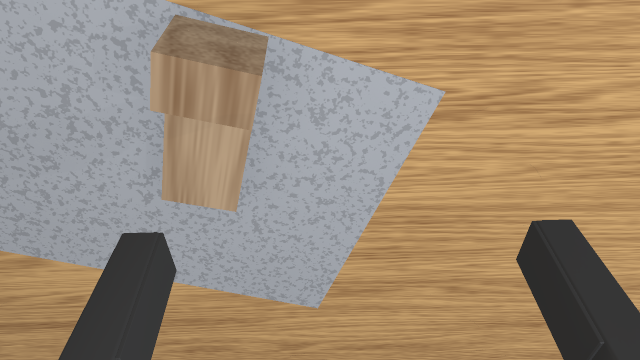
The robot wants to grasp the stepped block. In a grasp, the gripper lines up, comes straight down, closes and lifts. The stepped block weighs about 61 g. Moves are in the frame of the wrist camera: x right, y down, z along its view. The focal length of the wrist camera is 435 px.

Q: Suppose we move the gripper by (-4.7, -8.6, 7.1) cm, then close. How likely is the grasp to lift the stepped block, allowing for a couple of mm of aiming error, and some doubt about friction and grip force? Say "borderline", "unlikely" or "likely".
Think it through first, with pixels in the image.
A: Open fingertips: (115, 15) and (330, 9)
Their height above the table: 2.3 cm
Way in: clear.
Between the pads: nothing. They close 0.1 cm to the side of it.
Answer: unlikely
